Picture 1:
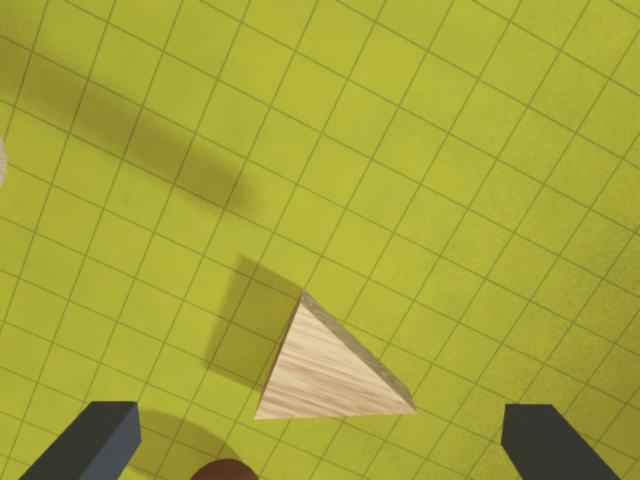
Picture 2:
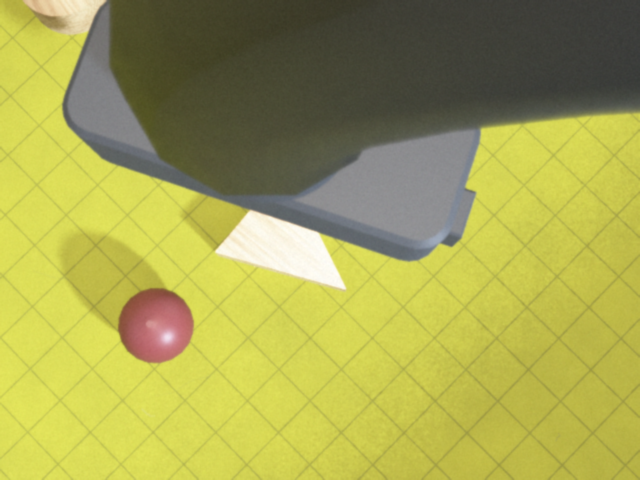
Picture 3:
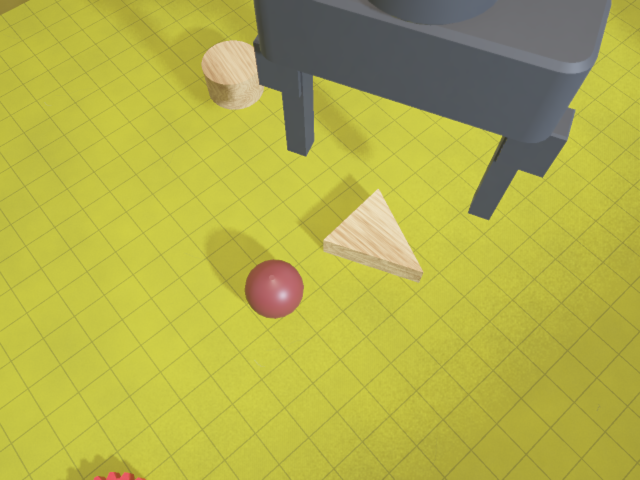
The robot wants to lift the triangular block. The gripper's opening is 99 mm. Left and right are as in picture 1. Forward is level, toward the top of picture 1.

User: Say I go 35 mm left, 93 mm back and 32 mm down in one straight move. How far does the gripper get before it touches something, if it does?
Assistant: All the way
